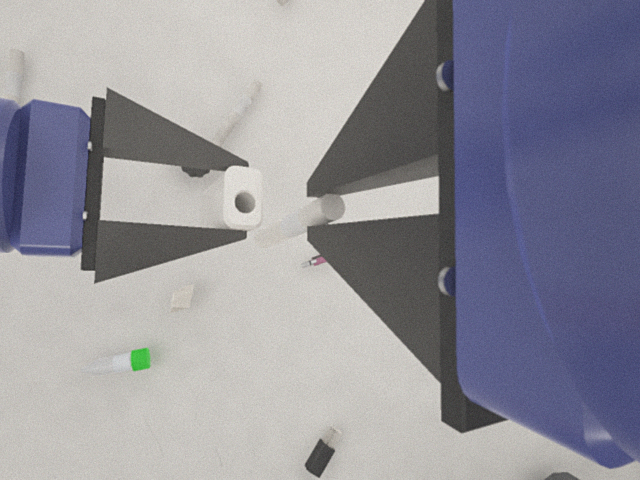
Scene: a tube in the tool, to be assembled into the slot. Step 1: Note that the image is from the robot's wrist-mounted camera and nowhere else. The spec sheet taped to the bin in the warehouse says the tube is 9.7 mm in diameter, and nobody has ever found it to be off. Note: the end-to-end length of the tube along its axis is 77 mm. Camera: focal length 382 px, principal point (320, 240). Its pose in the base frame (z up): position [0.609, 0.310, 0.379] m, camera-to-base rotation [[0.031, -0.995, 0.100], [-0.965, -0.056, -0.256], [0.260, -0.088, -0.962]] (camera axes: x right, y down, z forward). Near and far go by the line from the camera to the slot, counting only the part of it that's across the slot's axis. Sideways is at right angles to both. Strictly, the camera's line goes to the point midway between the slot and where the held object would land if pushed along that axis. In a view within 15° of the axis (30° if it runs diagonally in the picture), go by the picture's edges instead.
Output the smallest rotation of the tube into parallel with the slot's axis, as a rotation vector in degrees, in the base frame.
[1, -4, -1]
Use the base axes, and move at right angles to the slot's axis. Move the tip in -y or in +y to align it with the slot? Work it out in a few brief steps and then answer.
Move down in the image ≈ -22.0 mm, along [-0.89, -0.44, -0.09]
Move away from the camera ≈ 6.3 mm, along [0.45, -0.87, -0.19]
y: -22.0 × -0.44 + 6.3 × -0.87 = 4.2 mm
So: +y
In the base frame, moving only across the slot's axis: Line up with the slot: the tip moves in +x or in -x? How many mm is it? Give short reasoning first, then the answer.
Move down in the image ≈ -22.0 mm, along [-0.89, -0.44, -0.09]
Move away from the camera ≈ 6.3 mm, along [0.45, -0.87, -0.19]
x: -22.0 × -0.89 + 6.3 × 0.45 = 22.4 mm
So: +x, 22.4 mm
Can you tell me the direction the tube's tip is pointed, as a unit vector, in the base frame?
[-0.07, 0.20, -0.98]
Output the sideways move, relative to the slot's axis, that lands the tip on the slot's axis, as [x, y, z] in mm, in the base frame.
[22.5, 4.1, 0.9]
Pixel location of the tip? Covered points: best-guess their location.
(262, 239)
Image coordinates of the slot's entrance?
(245, 202)
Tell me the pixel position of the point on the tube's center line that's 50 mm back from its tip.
(301, 221)
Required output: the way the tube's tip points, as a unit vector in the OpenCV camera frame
[-0.45, 0.15, 0.88]
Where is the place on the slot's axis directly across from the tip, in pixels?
(257, 196)
